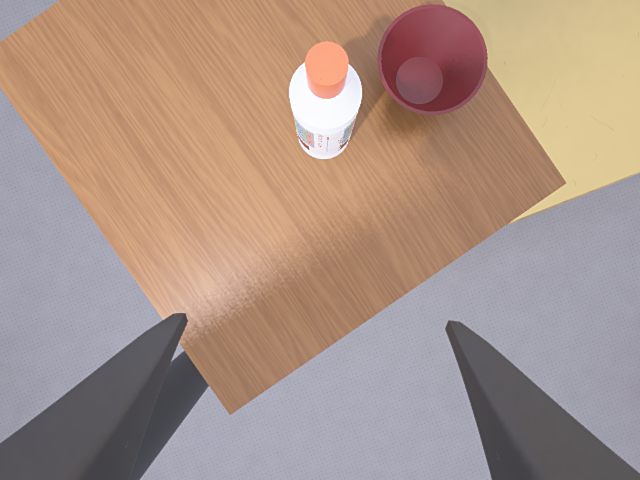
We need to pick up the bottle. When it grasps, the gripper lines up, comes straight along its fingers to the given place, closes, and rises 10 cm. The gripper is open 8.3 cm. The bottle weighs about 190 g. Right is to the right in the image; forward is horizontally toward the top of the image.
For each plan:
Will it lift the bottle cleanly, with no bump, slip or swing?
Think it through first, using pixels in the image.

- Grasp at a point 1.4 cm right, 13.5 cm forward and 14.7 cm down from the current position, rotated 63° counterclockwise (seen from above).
Open fingertips: (310, 146) and (360, 53)
Their height above the table: 8.5 cm
Way in: clear.
The fingers overlap it by 2.1 cm from their tips.
Width at the pads: 5.3 cm
Once gripped, the pads press on it about 15° from head-on.
Weight: about 190 g
Center of mass: (324, 111)
The pads can hold that.
Answer: Yes.
